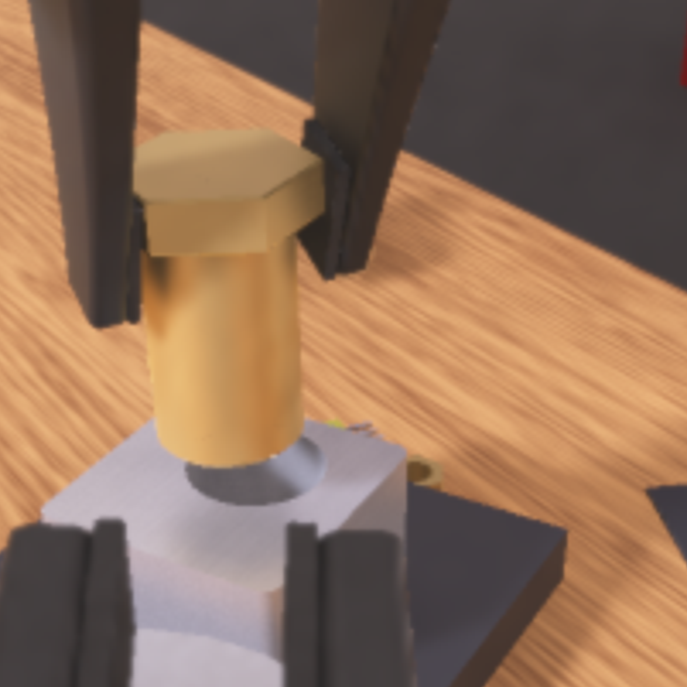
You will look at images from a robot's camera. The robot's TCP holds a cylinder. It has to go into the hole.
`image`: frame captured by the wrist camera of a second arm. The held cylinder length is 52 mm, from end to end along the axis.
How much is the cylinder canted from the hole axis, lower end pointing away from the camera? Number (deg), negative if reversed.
-2.0
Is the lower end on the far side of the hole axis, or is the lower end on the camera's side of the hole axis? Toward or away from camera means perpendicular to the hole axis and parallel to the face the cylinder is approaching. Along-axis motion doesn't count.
camera's side
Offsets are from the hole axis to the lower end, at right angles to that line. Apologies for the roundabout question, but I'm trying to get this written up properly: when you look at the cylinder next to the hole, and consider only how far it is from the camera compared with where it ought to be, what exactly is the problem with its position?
It's too close to the camera
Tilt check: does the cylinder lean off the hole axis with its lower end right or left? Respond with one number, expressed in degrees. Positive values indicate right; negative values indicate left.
0.7
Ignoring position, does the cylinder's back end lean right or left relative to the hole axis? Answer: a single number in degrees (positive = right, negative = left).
-0.7
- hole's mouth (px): (256, 465)
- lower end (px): (230, 433)
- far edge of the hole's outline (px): (253, 428)
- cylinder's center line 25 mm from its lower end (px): (221, 310)
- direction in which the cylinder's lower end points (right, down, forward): [0.05, 0.81, 0.58]
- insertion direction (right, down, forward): [0.04, 0.79, 0.61]
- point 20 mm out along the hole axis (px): (251, 375)
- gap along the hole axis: 11.6 mm
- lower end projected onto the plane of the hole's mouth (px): (234, 484)
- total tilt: 2.1°
